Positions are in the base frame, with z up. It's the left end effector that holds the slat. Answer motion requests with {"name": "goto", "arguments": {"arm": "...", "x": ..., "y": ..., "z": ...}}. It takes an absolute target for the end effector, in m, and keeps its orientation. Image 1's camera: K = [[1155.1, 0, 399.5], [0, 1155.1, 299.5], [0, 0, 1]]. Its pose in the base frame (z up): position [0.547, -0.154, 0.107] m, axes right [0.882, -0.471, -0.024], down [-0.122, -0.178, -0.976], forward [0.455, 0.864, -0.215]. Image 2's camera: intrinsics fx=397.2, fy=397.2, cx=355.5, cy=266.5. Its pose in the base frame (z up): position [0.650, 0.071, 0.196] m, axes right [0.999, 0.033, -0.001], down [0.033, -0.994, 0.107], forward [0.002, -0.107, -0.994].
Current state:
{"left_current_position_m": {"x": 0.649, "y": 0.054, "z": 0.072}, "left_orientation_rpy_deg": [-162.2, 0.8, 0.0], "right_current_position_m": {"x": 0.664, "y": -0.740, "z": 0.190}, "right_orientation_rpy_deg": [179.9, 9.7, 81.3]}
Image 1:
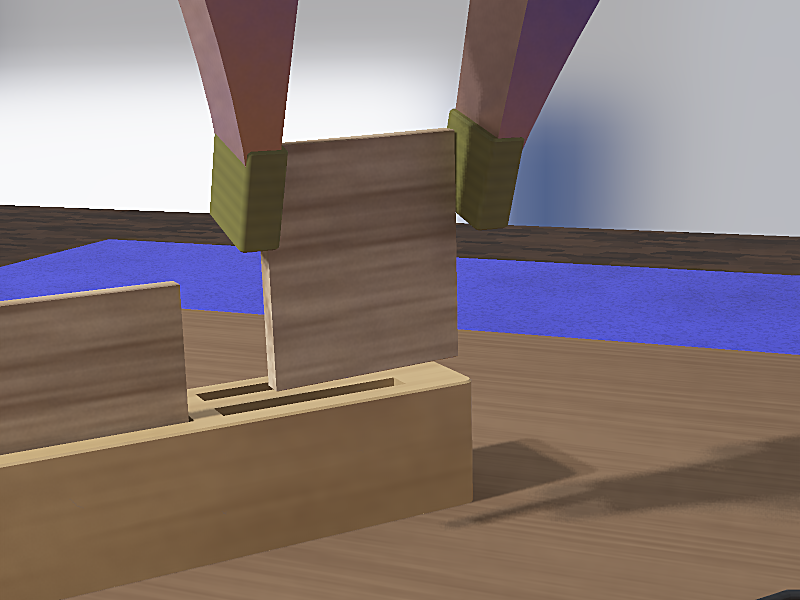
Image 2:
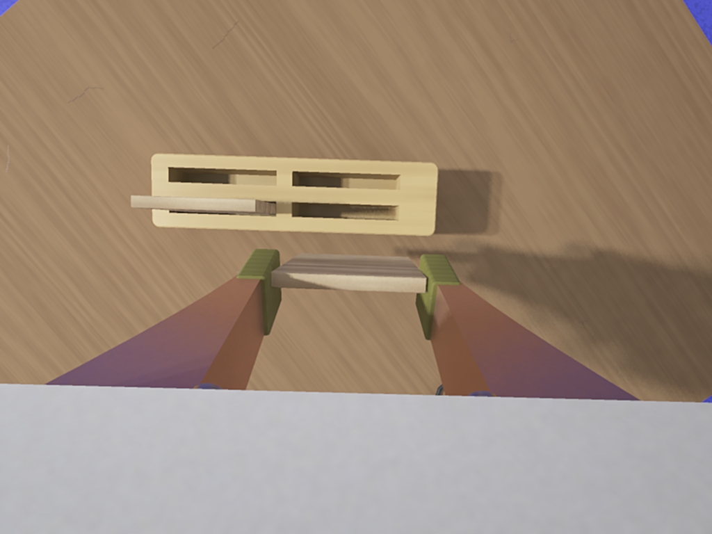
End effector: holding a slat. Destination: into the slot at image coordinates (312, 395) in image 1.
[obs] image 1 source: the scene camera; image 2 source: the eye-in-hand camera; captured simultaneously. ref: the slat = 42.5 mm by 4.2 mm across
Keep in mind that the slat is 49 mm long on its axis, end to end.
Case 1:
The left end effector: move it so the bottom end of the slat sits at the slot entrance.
{"name": "goto", "arguments": {"arm": "left", "x": 0.645, "y": 0.073, "z": 0.062}}
